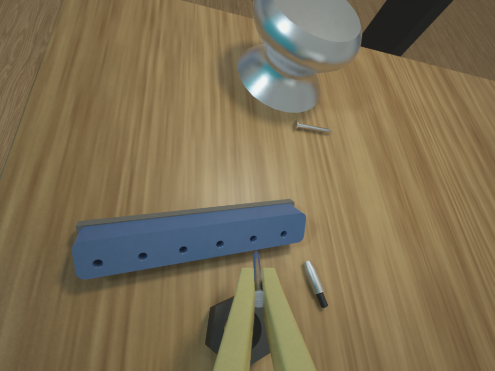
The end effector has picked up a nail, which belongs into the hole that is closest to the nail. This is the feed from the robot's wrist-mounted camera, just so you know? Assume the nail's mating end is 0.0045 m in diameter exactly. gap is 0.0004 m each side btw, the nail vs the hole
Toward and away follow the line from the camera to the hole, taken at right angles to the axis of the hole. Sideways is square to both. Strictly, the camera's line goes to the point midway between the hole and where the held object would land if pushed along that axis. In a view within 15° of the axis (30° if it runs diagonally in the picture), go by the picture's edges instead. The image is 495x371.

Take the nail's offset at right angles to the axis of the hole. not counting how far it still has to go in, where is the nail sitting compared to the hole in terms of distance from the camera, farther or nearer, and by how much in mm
nearer, 6.1 mm
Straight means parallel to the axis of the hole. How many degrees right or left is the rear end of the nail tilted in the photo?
17° left.
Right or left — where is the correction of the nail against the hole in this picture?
Right
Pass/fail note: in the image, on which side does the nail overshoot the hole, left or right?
Left
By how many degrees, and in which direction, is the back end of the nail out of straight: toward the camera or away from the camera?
13°, toward the camera
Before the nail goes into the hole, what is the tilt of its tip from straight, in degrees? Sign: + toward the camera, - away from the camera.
-13°
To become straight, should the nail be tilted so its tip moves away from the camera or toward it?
It should be tilted so its tip moves toward the camera.
